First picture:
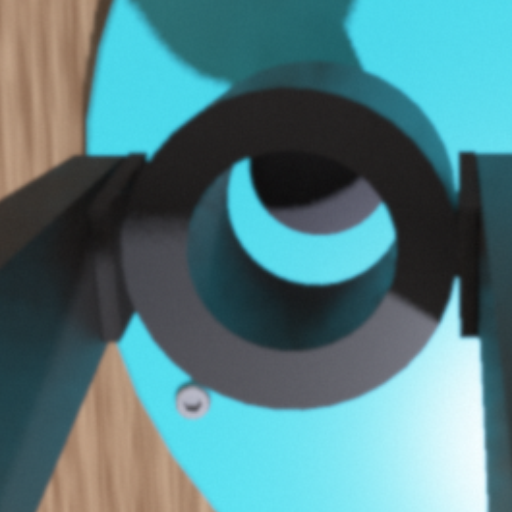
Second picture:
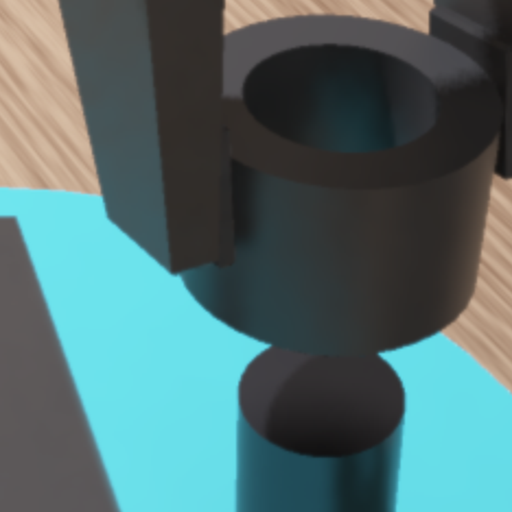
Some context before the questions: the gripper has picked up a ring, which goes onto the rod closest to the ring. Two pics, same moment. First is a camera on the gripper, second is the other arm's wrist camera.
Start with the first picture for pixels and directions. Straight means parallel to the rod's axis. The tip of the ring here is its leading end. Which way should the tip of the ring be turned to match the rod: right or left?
Left
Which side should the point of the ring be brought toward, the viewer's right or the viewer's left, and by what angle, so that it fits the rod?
The viewer's left, 4°
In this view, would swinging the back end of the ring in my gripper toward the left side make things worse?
Yes
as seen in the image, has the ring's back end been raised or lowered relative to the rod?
it's been lowered.
